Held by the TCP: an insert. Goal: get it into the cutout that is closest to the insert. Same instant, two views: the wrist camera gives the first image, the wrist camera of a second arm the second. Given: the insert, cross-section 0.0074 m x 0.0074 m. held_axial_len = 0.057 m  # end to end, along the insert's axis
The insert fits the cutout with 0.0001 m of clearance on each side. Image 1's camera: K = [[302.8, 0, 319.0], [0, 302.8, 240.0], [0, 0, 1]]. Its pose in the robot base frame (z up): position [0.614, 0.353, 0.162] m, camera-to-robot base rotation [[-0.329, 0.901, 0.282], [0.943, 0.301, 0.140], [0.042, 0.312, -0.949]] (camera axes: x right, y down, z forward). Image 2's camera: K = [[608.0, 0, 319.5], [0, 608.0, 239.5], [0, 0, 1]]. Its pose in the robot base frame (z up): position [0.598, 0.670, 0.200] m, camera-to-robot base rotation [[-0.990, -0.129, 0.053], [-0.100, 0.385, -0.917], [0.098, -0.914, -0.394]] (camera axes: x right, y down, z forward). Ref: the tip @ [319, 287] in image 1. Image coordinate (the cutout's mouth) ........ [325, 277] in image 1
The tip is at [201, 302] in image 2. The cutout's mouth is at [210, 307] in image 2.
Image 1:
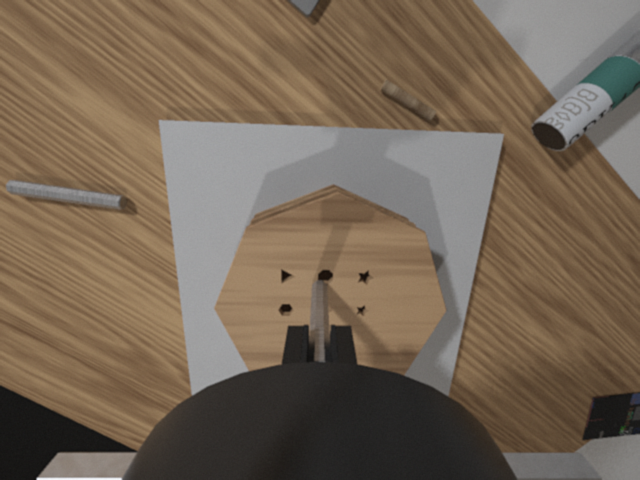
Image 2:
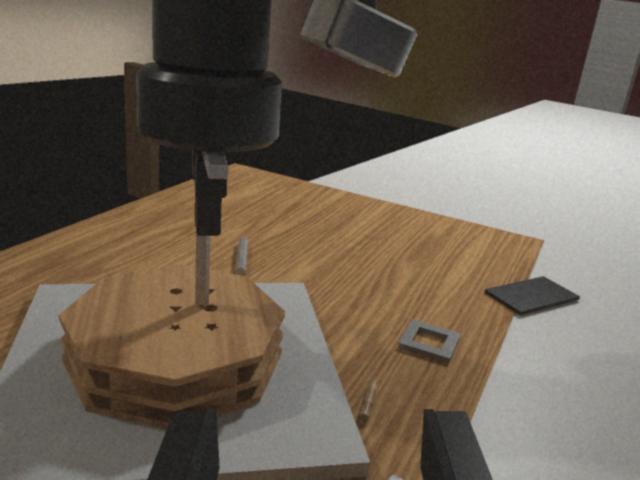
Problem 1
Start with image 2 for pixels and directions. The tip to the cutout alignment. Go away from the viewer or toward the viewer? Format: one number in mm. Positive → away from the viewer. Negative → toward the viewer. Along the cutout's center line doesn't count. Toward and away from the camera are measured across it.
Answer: -2.8
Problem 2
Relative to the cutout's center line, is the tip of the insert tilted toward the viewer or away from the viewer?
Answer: Toward
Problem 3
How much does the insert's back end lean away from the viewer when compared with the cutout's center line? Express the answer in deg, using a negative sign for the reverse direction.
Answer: 2
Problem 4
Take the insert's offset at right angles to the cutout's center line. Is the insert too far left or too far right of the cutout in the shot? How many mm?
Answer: Left, 4.7 mm
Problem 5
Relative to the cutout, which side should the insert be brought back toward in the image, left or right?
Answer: Right
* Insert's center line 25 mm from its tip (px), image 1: [319, 315]
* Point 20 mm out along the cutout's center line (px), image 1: [328, 297]
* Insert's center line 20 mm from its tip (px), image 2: [202, 269]
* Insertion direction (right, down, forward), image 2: [-0.10, 0.91, 0.39]
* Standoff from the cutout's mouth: 1.8 mm
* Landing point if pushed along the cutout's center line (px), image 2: [201, 305]
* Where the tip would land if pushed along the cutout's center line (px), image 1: [319, 285]
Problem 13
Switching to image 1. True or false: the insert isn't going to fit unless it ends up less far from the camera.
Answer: True
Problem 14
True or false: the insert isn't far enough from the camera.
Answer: False
